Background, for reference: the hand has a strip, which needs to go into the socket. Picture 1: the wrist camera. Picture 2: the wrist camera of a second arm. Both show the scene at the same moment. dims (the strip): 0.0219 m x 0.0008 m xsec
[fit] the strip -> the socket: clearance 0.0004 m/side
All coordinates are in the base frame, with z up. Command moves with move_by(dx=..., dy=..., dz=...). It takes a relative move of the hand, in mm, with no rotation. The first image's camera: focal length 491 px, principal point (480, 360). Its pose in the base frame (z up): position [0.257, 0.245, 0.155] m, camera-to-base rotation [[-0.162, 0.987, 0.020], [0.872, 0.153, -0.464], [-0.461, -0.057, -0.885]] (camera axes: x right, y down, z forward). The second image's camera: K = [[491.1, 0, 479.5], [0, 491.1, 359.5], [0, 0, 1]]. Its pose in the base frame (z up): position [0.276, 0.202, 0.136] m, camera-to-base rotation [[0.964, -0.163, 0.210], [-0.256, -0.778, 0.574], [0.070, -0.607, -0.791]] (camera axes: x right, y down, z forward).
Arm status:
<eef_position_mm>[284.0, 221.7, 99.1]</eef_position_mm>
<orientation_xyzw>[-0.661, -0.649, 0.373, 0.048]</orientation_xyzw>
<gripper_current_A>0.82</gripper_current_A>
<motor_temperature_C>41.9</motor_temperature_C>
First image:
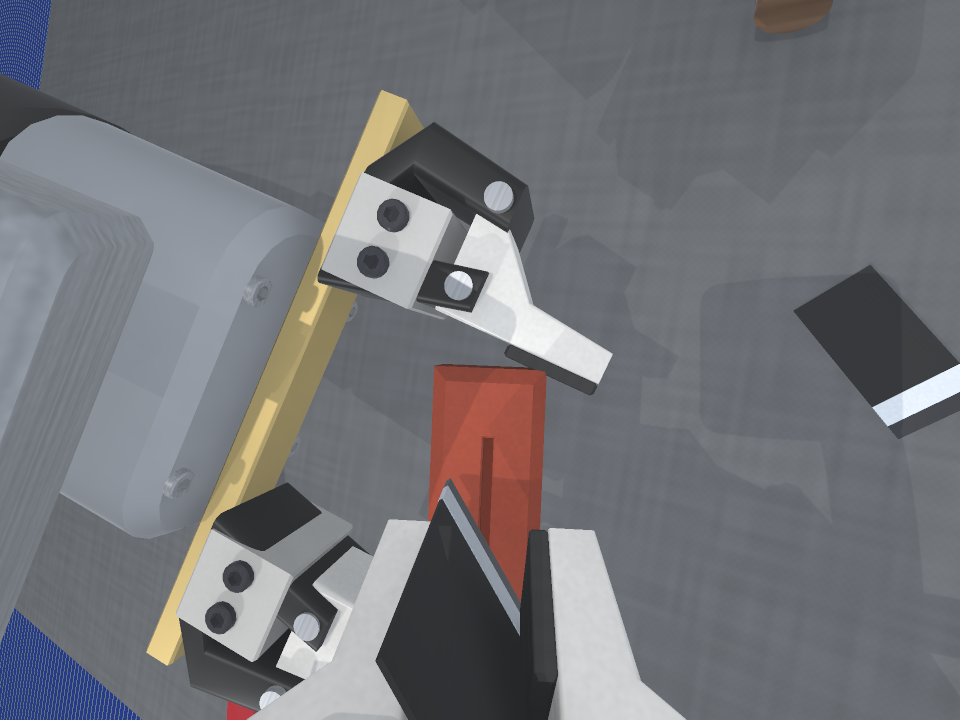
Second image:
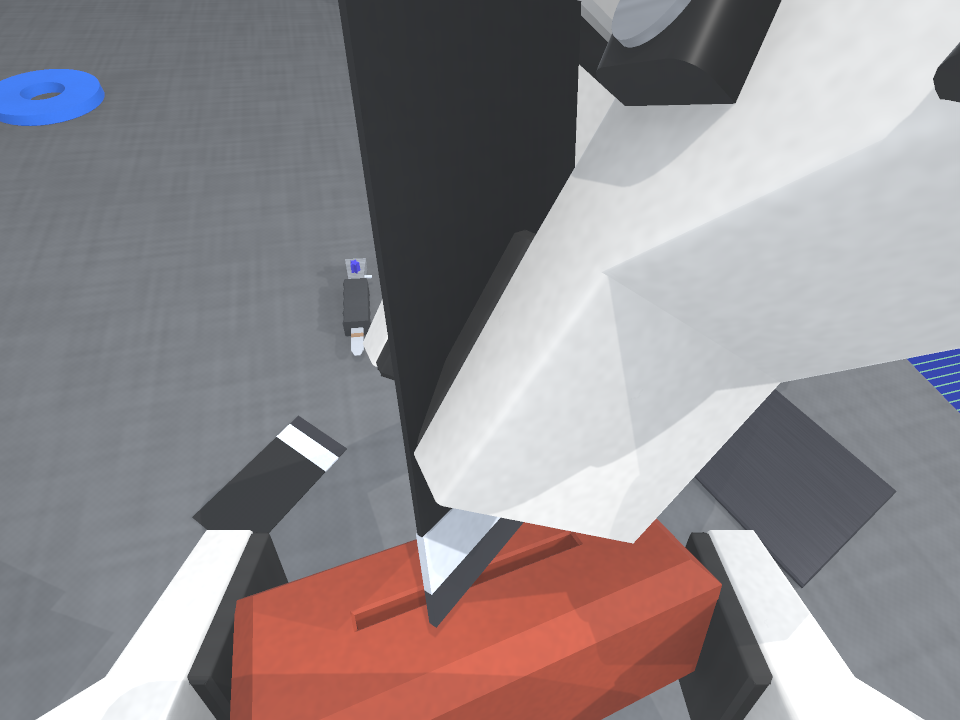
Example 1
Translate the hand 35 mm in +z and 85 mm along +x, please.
move_by(dx=85.0, dy=0.0, dz=35.0)
